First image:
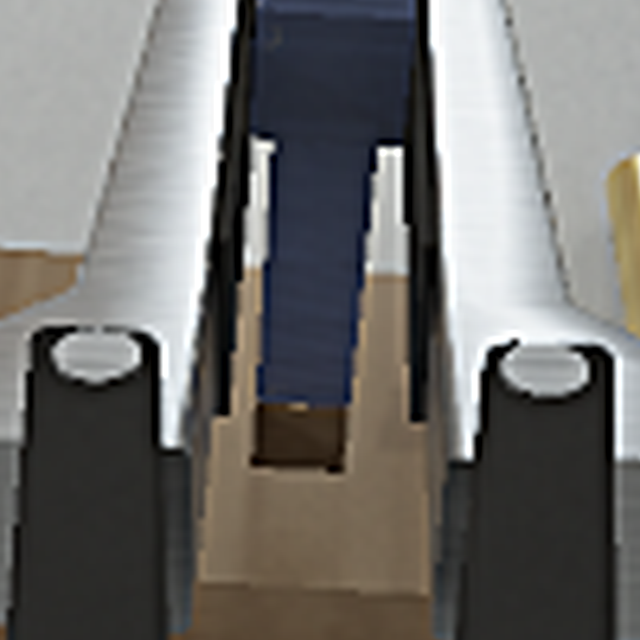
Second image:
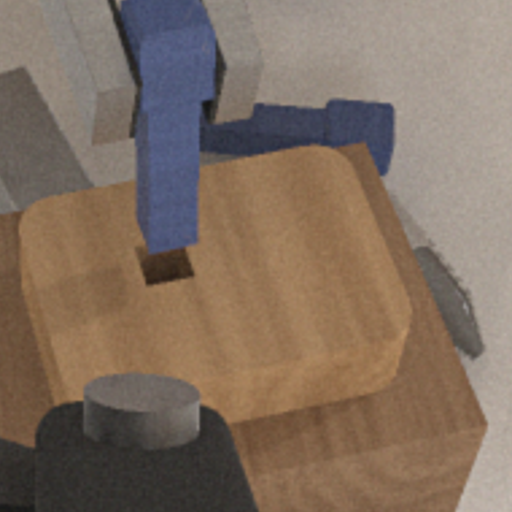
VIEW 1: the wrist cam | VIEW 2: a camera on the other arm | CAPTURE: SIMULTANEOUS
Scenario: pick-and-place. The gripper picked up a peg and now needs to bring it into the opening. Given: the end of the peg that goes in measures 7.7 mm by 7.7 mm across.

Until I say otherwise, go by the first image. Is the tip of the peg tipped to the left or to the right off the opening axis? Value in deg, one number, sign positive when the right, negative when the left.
-1
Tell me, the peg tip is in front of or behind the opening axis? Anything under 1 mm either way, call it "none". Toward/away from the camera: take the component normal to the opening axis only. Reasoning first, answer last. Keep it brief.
The first image: tip at (304, 369), opening at (299, 437)
The second image: tip at (166, 232), opening at (164, 261)
Let g be the gap along the axis, d the offset away from the first image's camera, and s the offset to the right in the first image
s ≈ 0.0 mm
In the first image it looks 5.6 mm out along the axis: 0.72 g + 0.69 d = 5.6
In the second image it looks 4.6 mm out along the axis: 0.58 g - 0.77 d - 0.26 s = 4.6
Solving: g = 7.8 mm, d = -0.1 mm
=> none
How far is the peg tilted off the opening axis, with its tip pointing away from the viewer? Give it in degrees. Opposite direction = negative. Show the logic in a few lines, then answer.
If it were straight, the peg would be seen about 48° from end-on
It's seen about 40° from end-on
Its upper end leans 48 - 40 = 8° toward the viewer, so its tip points away from the viewer
=> +8
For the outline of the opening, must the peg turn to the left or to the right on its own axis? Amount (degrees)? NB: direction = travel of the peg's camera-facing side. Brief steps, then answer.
Across its tip, its midline runs from (257, 366) to (351, 372)
Matched to the opening, that would run from (257, 366) to (351, 372)
So it's rolled about 0°
=> 0°
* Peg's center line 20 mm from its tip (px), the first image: (318, 200)
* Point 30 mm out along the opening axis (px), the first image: (319, 152)
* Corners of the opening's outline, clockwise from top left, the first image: (255, 402), (348, 408), (346, 473), (250, 467)
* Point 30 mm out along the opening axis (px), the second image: (173, 142)
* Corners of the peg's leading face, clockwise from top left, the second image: (136, 220), (183, 210), (197, 244), (149, 254)
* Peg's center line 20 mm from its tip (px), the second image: (166, 138)
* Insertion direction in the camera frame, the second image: [0.03, 0.56, 0.83]
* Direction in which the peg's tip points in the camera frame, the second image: [0.07, 0.66, 0.75]
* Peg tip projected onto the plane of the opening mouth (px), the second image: (164, 261)
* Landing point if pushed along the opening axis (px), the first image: (299, 437)
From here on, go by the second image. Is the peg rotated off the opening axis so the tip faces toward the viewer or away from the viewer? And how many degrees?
7° toward
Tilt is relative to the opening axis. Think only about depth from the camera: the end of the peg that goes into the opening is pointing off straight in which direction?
Toward the camera
